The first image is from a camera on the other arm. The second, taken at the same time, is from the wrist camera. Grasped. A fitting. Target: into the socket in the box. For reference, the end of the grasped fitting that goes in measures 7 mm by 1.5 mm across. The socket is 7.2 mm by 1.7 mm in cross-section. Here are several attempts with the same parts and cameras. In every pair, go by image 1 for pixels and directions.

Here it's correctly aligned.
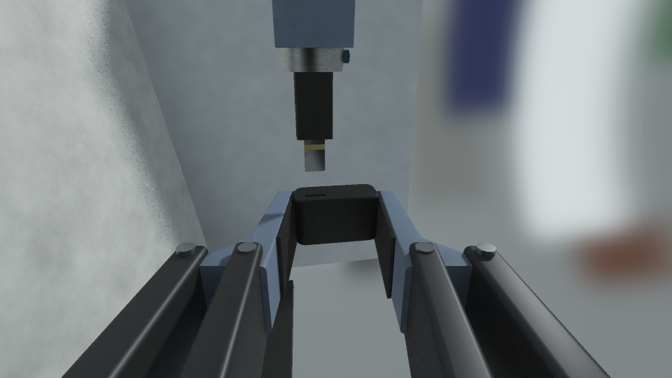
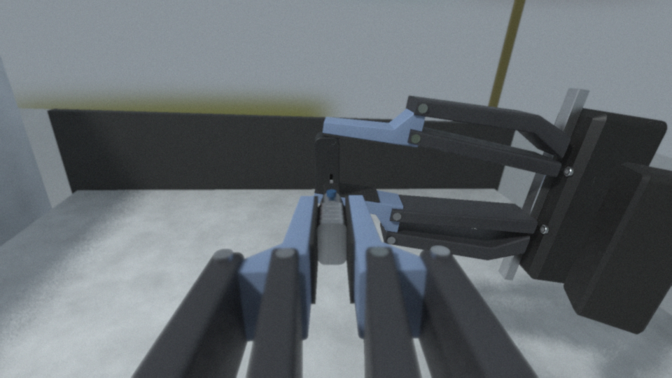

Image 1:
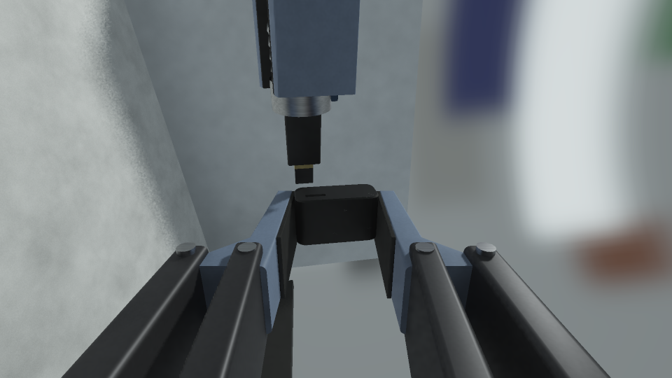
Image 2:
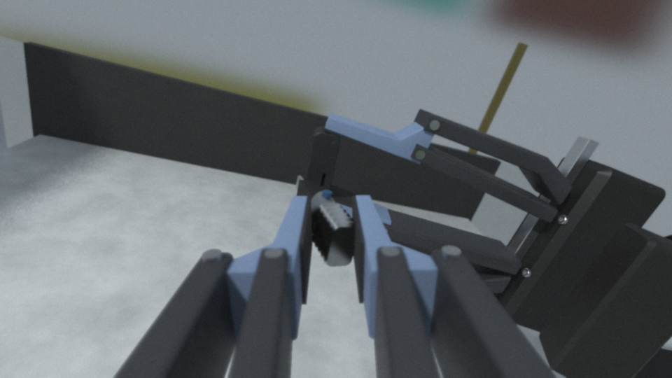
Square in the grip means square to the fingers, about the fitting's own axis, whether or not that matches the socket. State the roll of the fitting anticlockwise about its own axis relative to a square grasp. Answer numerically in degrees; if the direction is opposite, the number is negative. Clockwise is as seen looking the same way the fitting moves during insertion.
-12.8
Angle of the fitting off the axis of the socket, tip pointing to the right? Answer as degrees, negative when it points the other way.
-0.7

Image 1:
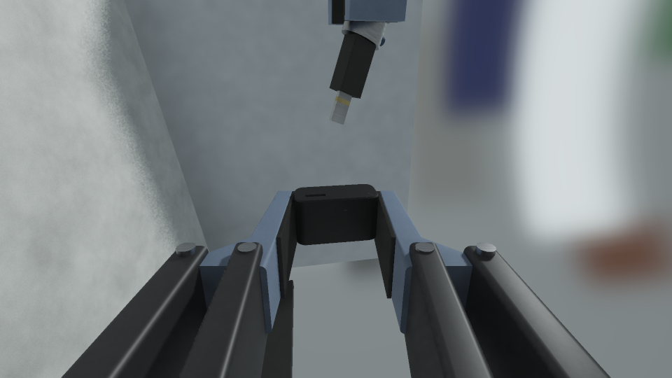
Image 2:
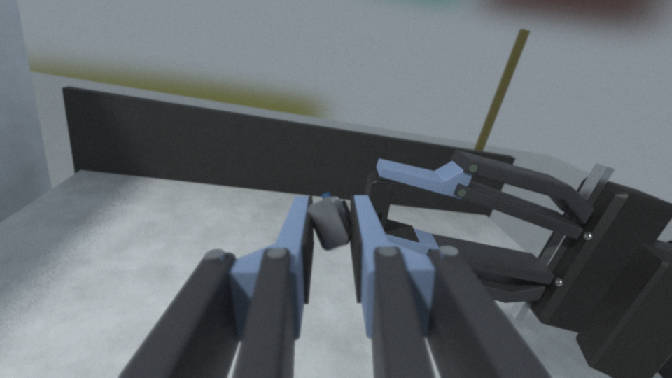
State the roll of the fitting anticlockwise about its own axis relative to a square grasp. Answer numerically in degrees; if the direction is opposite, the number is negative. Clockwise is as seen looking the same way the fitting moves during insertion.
22.3
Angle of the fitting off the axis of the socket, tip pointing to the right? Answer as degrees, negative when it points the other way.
-16.8

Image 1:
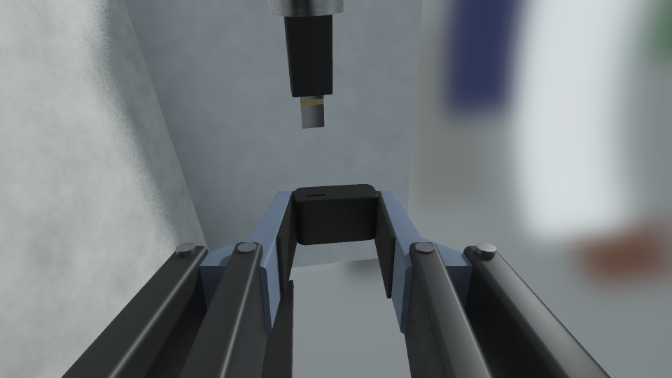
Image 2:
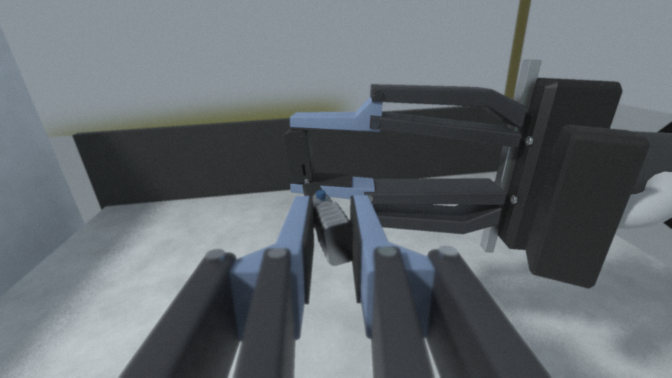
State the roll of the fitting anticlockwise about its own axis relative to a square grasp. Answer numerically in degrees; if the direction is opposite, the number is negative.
7.5
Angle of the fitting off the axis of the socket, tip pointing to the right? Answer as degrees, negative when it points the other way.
1.5

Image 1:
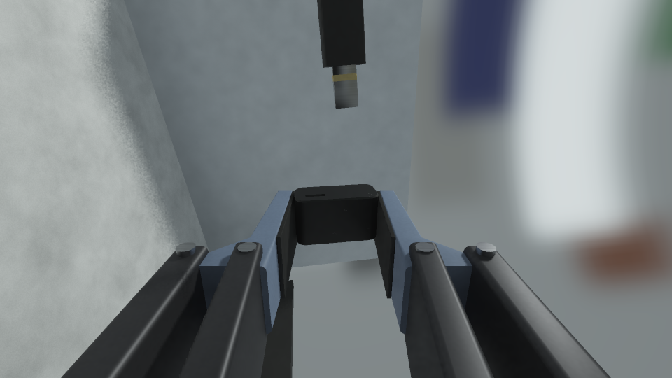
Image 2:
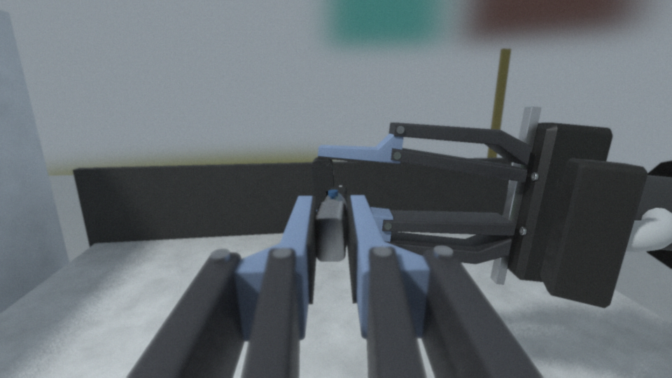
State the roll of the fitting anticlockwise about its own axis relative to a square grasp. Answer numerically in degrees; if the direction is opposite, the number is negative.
3.1
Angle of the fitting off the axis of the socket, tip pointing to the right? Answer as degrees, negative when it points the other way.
4.8
